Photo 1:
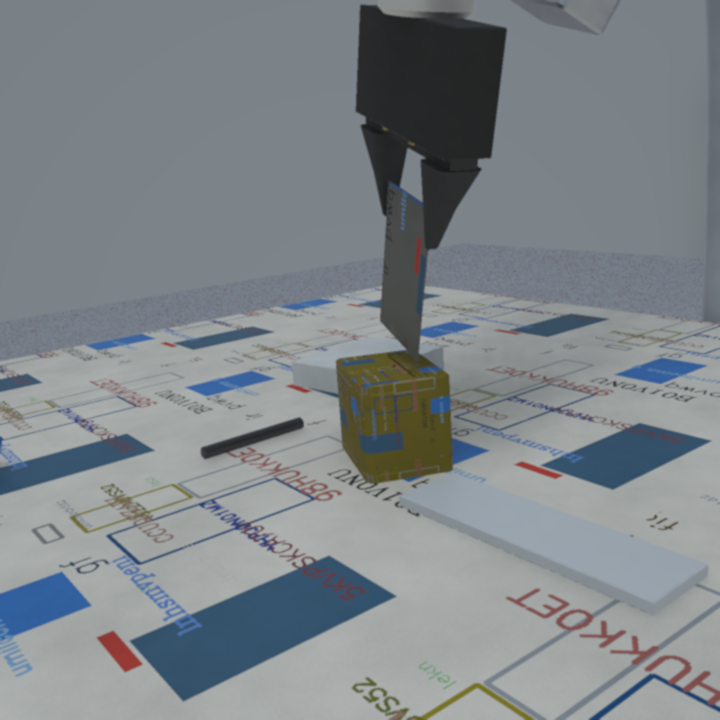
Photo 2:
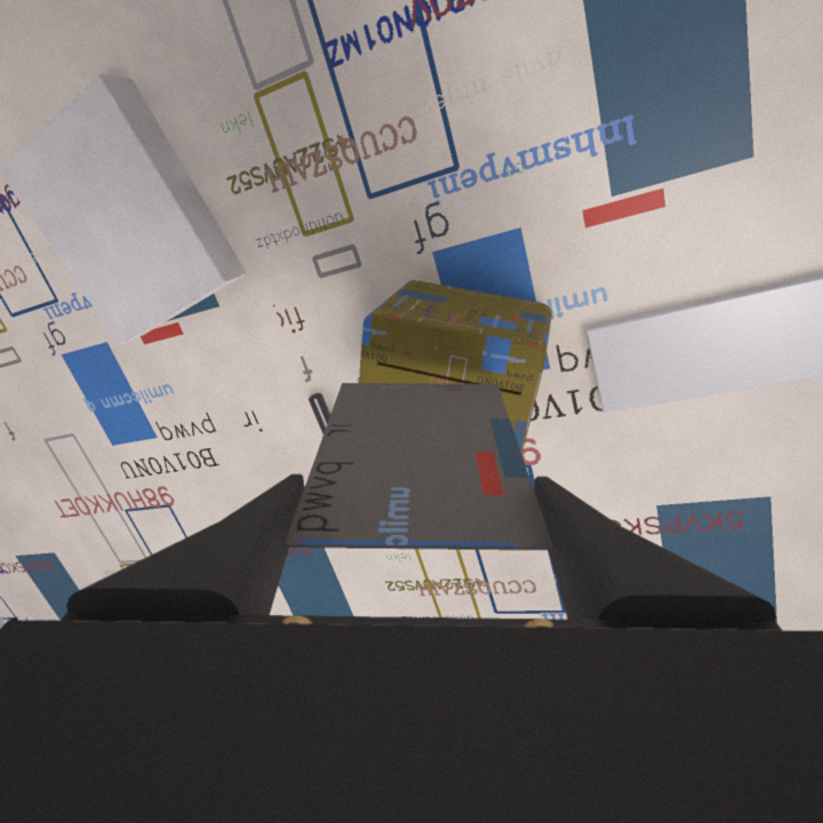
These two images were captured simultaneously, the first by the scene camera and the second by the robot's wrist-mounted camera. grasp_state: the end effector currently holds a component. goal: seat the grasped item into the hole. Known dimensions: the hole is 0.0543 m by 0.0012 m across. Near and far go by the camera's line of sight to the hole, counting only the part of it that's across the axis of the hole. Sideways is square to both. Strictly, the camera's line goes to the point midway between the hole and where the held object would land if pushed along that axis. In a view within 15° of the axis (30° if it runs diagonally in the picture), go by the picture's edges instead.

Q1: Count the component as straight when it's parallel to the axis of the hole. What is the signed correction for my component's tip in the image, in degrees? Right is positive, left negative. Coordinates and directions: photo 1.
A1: 7°

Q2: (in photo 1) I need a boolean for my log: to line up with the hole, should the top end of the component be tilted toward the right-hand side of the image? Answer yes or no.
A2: no

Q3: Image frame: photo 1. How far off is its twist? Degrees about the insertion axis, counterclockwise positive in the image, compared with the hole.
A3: +7

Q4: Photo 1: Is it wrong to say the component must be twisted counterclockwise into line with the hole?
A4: Yes

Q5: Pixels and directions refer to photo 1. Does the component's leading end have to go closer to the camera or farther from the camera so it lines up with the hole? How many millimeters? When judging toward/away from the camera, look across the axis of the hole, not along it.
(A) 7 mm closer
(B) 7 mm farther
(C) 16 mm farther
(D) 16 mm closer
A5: A

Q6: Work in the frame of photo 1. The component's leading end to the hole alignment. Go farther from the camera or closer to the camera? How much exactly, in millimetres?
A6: 7 mm closer

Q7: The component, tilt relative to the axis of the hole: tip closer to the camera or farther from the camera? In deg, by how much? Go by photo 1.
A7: 13 degrees farther
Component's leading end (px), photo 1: [398, 340]
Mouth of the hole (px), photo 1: [400, 365]
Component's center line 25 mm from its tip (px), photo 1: [401, 300]
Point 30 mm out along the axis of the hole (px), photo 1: [397, 313]
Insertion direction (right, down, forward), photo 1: [0.07, 0.97, 0.25]
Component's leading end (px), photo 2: [419, 384]
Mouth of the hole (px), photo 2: [447, 378]
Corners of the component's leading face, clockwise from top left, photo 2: [345, 382], [493, 383], [493, 386], [346, 385]
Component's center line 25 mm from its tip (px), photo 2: [419, 415]
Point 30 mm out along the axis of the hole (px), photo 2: [427, 414]
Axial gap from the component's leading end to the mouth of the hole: 13 mm
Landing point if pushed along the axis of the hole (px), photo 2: [428, 370]
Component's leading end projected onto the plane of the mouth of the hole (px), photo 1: [399, 362]
